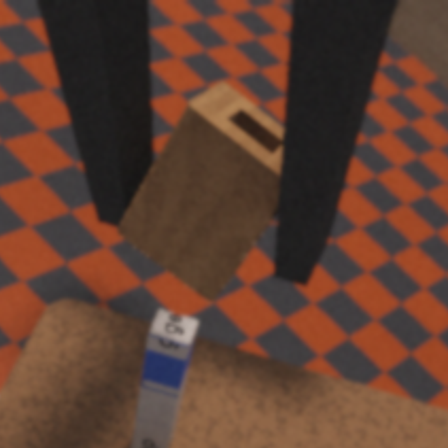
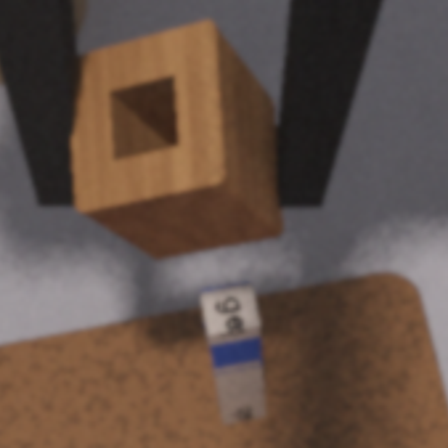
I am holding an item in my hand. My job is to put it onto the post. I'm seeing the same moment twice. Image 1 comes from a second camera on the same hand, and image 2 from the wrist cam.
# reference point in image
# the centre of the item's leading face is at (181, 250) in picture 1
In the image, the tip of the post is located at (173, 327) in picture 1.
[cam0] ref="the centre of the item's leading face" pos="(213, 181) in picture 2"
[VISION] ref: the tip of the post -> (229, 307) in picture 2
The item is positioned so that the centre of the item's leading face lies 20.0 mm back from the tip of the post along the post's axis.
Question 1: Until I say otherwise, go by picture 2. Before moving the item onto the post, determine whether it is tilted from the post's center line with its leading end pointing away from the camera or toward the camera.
away
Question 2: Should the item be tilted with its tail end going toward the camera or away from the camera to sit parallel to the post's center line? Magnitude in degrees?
away, 14 deg
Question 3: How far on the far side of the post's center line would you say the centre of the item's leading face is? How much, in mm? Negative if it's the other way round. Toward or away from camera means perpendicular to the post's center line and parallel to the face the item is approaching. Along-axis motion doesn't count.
+5.8
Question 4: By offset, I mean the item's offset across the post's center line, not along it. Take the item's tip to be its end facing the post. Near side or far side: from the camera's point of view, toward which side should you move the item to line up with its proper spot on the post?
Near side
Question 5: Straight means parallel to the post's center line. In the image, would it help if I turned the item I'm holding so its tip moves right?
No
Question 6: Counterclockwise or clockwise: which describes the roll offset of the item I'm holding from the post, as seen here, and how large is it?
Clockwise, 9°.
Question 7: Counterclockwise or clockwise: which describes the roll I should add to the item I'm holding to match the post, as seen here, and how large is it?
Counterclockwise, 9°.
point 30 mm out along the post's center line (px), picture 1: (202, 168)
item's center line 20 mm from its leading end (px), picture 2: (143, 118)
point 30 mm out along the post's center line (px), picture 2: (213, 170)
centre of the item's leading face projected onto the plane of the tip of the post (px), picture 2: (223, 270)
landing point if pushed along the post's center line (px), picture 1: (163, 350)
